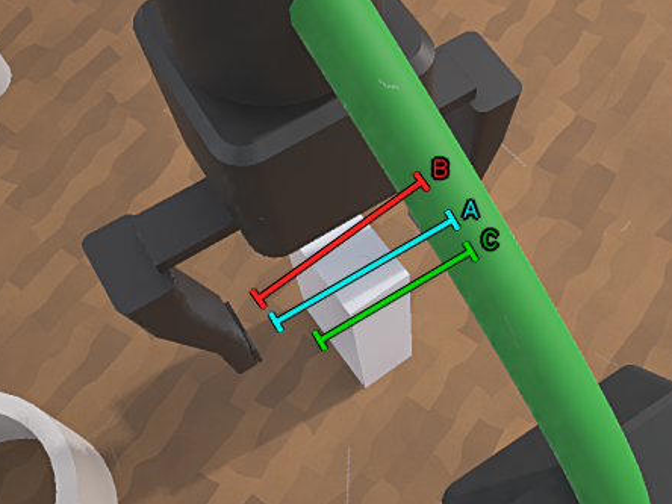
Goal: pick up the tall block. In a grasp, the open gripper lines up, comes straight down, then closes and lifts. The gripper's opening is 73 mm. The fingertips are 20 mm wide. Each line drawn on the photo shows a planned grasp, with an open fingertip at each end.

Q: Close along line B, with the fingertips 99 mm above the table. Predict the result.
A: The fingers miss it, and close on air.
